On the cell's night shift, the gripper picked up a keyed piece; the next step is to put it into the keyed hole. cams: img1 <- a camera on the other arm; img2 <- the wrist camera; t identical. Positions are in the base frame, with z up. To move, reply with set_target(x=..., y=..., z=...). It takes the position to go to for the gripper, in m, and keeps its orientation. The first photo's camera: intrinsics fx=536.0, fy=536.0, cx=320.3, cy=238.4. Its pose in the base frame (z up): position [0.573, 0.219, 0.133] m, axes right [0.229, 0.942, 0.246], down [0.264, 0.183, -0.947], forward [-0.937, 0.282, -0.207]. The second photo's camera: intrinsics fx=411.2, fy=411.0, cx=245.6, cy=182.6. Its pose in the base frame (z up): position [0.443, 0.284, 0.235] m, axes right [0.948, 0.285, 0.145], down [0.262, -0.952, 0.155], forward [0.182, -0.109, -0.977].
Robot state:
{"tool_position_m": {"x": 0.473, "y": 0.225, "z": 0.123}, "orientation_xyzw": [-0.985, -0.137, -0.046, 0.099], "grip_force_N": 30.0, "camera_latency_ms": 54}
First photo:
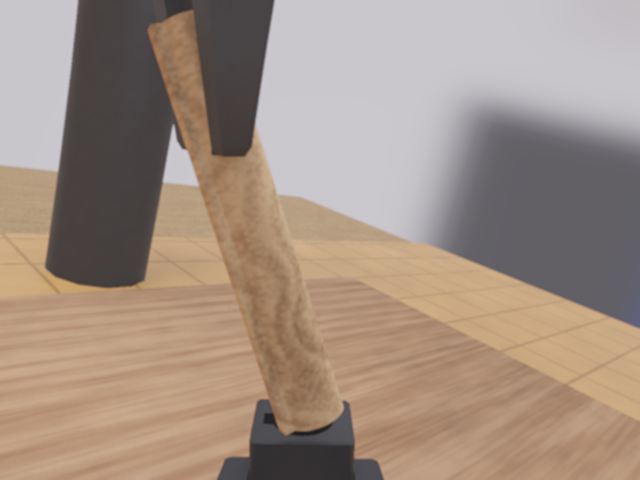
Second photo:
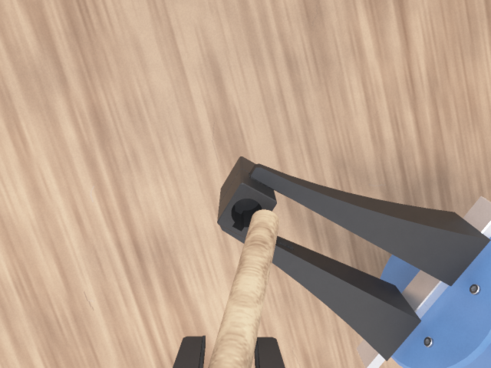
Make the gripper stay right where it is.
set_target(x=0.473, y=0.225, z=0.123)
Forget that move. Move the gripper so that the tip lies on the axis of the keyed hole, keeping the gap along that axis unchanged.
set_target(x=0.466, y=0.224, z=0.122)
